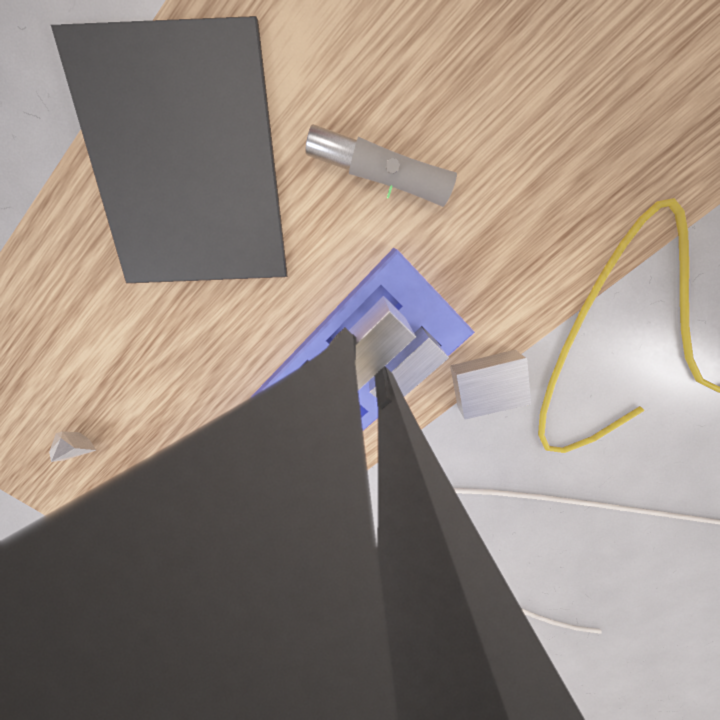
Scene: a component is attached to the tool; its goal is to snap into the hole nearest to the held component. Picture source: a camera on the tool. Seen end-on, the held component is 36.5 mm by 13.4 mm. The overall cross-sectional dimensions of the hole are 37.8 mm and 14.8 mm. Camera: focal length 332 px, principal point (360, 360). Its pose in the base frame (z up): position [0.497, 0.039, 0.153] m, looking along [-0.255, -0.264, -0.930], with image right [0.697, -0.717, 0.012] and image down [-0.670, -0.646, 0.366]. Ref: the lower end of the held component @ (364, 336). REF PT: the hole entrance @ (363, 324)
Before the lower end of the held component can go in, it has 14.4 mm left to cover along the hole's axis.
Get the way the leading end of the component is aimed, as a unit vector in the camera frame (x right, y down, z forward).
[-0.01, -0.36, 0.93]
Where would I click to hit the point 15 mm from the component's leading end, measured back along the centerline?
(365, 347)
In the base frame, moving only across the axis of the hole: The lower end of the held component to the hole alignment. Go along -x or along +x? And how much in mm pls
1.1 mm +x
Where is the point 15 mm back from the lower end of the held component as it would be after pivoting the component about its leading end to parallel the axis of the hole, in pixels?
(365, 347)
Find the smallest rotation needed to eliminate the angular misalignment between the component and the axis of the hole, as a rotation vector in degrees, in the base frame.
[0, 0, 0]
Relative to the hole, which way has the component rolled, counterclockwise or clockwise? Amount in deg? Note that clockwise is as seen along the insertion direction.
0°
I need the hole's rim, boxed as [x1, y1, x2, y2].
[325, 284, 403, 360]
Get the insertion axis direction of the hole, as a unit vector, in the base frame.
[0.00, 0.00, -1.00]
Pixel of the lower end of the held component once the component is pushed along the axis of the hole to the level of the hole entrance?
(363, 327)
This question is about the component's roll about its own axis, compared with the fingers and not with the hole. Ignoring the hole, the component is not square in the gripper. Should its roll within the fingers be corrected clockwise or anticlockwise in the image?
Clockwise
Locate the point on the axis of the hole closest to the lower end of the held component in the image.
(364, 332)
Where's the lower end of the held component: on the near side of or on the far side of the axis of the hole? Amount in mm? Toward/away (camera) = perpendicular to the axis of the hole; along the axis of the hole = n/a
1.6 mm to the far side
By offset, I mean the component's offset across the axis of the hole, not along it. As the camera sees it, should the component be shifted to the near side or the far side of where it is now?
the near side
